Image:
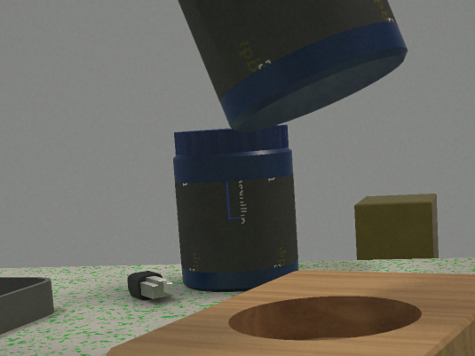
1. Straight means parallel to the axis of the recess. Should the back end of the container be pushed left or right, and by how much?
Right, 19°
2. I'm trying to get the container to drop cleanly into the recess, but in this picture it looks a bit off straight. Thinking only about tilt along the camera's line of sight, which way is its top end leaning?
Away from the camera
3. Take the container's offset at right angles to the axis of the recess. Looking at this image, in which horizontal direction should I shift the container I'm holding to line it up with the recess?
To the left.
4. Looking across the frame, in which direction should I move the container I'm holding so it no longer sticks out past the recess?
To the left.
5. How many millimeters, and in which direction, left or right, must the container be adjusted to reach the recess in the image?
2.8 mm, left
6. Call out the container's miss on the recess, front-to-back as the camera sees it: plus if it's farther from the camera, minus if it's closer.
+5.6 mm
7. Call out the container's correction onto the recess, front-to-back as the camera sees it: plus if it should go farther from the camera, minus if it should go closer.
-5.6 mm
